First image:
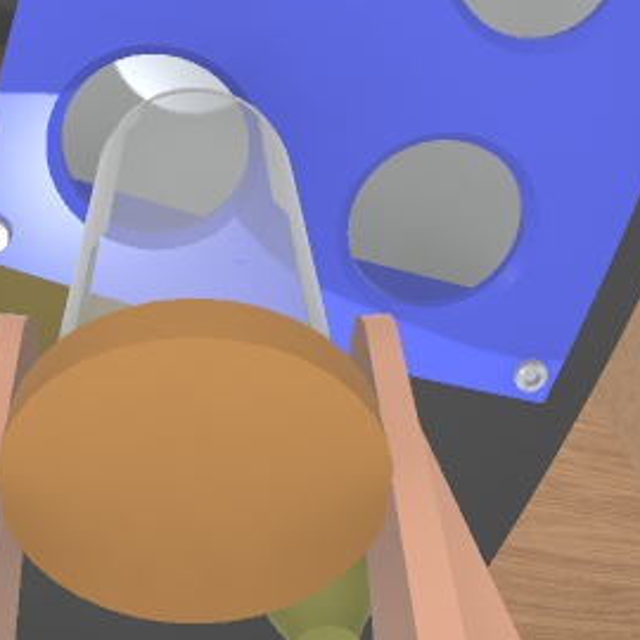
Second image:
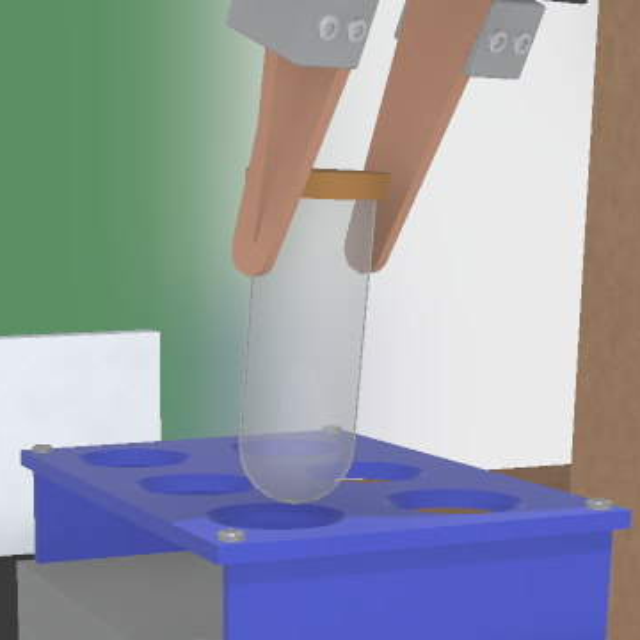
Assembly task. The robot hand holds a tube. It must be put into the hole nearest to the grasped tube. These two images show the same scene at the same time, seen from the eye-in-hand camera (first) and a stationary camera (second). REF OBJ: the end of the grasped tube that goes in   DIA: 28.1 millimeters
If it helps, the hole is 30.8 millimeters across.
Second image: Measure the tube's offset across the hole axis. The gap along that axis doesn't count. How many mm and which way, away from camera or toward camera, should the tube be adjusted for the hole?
5 mm toward the camera.

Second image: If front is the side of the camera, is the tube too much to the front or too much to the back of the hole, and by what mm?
Too much to the back, 5 mm.

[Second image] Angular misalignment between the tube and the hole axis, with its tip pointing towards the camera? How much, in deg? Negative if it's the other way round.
-2

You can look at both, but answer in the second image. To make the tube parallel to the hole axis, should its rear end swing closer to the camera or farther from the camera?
farther

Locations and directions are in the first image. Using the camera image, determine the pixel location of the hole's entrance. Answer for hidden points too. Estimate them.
(153, 150)

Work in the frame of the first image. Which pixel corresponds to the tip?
(194, 148)

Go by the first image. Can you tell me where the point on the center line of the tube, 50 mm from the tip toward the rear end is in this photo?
(194, 319)

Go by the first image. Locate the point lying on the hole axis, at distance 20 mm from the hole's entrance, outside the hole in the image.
(143, 196)

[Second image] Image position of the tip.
(291, 501)

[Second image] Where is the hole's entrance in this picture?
(275, 515)

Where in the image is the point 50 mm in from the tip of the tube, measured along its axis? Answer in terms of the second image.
(308, 296)

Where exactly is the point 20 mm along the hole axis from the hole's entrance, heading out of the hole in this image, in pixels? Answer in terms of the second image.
(276, 434)

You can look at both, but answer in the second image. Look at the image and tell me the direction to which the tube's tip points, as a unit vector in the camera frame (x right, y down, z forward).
[-0.04, 0.96, 0.29]

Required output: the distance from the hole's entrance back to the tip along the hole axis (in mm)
3 mm

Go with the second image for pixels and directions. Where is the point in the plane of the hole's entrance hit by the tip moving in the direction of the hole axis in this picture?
(291, 511)

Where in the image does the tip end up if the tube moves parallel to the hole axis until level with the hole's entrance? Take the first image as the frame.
(194, 143)
